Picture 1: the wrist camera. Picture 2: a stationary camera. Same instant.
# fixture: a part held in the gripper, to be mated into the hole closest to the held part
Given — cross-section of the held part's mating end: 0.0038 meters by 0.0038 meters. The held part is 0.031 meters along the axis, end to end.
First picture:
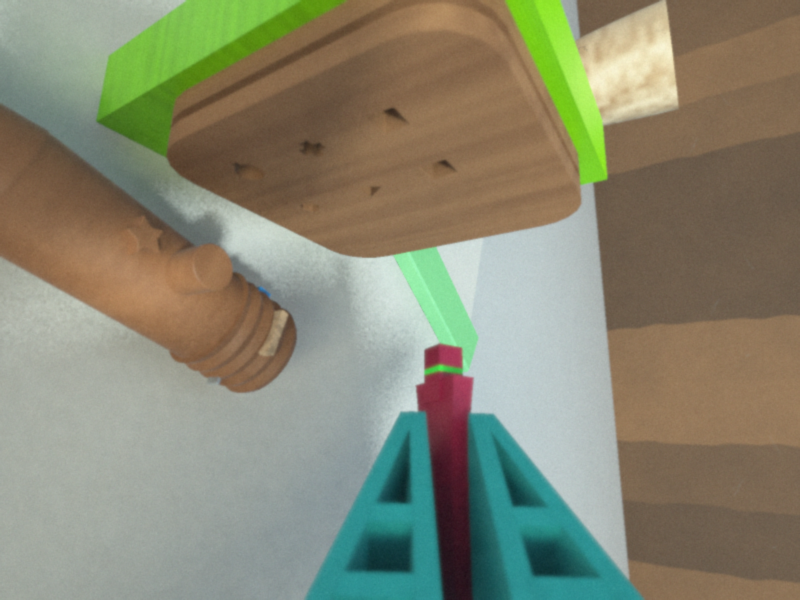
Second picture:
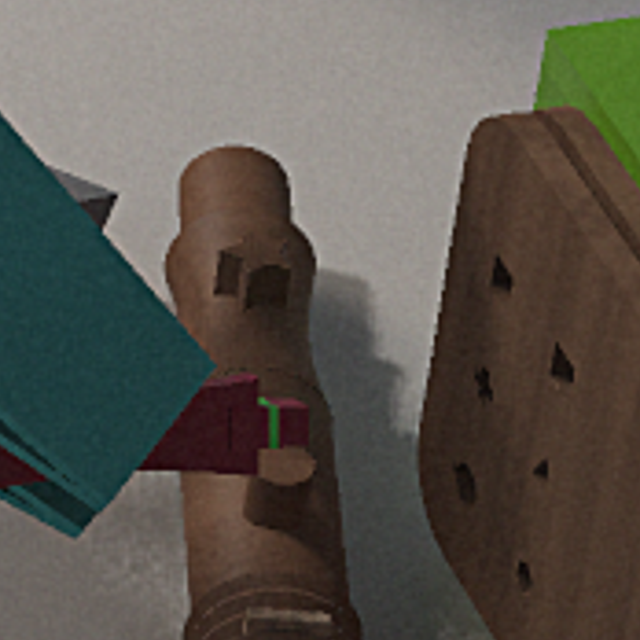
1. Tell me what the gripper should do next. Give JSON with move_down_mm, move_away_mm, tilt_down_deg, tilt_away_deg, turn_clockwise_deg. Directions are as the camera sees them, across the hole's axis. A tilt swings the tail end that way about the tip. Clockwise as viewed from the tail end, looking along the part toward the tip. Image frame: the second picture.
{"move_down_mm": -0.8, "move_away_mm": 1.0, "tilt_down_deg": 6, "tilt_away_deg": -2, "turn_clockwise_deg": 29}

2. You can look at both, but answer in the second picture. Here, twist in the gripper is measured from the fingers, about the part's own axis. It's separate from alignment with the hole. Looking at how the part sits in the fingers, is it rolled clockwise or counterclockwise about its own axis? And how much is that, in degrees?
29° clockwise
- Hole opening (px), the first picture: [439, 170]
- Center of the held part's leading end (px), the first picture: [443, 348]
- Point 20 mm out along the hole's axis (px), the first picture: [438, 298]
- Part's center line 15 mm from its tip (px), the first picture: [443, 460]
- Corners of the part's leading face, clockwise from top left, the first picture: [424, 348], [439, 342], [462, 347], [446, 352]
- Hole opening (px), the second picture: [562, 373]
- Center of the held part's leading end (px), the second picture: [302, 422]
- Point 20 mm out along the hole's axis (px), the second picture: [364, 403]
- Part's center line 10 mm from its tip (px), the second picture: [199, 427]
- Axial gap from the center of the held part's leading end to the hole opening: 26.9 mm
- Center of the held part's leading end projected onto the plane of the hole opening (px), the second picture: [568, 381]
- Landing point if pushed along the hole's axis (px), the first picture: [443, 173]

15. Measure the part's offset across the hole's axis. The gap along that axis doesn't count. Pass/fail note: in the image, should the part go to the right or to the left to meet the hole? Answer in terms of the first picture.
To the left

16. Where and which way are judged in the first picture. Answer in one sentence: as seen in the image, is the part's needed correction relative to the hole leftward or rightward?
Its needed correction is leftward.
